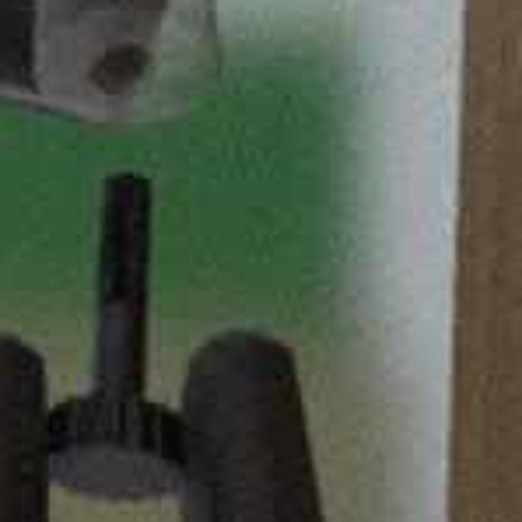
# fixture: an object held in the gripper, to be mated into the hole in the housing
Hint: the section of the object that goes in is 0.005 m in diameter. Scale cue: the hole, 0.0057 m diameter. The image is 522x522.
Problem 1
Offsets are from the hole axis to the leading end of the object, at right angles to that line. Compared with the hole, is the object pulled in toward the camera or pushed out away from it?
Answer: Pushed out
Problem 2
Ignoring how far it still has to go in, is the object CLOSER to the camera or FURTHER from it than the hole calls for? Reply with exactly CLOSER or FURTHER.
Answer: FURTHER
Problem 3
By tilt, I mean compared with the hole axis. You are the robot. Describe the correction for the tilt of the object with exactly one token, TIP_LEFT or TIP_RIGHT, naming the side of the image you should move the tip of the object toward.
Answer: TIP_LEFT
